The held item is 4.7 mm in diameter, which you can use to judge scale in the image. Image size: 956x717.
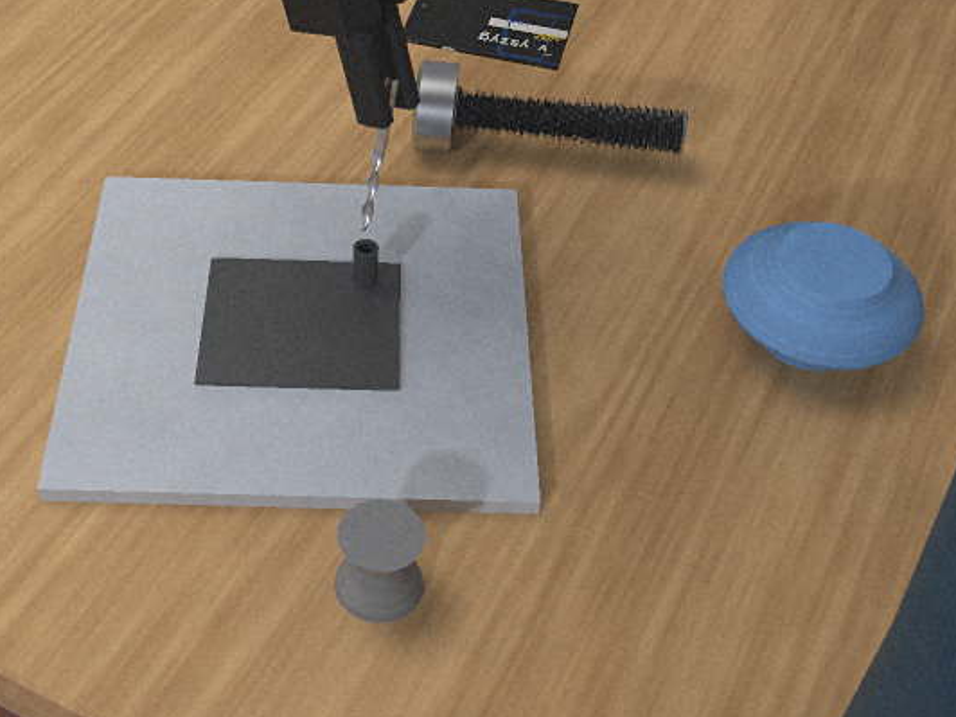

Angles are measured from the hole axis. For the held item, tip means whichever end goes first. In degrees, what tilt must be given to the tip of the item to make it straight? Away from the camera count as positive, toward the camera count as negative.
+12°
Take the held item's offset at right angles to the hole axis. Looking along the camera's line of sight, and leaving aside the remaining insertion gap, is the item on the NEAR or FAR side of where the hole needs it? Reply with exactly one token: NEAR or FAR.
FAR
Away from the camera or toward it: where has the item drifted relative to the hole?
Away from it
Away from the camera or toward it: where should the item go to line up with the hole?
Toward it
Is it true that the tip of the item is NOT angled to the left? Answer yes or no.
no
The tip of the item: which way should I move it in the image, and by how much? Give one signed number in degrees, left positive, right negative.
-8°
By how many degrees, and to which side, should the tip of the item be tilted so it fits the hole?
8° to the right
